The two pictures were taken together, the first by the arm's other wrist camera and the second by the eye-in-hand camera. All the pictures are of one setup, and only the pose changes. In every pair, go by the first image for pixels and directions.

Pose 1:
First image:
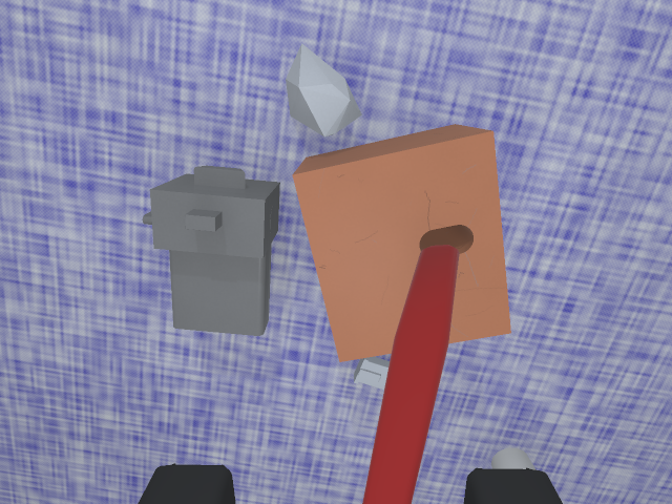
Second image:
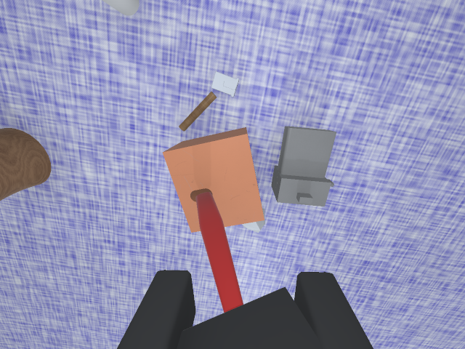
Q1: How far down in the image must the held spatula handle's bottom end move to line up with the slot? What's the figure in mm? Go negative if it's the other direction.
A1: -2
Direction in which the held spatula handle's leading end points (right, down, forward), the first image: [0.31, -0.43, 0.85]

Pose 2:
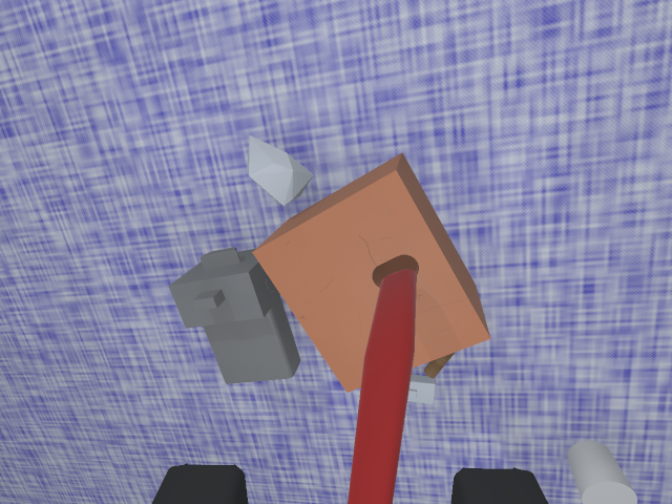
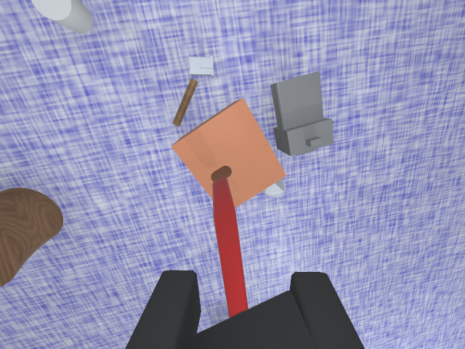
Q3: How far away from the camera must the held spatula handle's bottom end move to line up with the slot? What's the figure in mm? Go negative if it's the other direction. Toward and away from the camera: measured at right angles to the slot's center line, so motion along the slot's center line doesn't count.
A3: +2
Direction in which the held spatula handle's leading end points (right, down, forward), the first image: [0.20, -0.33, 0.92]
